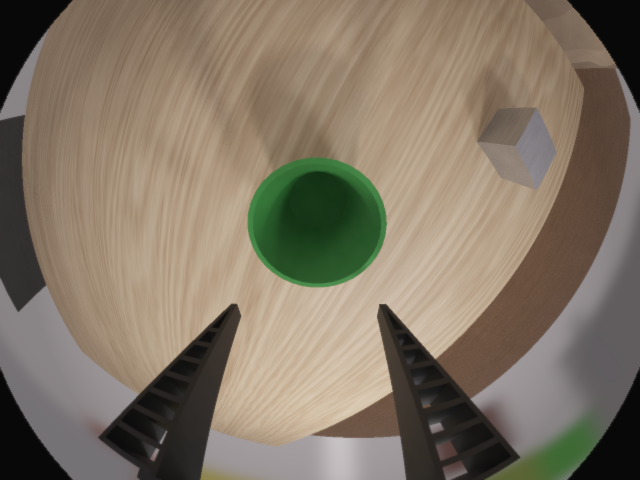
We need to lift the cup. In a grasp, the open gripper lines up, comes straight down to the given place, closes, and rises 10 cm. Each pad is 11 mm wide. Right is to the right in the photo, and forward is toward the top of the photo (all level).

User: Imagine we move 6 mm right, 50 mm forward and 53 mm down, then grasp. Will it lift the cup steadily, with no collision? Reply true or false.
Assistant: true
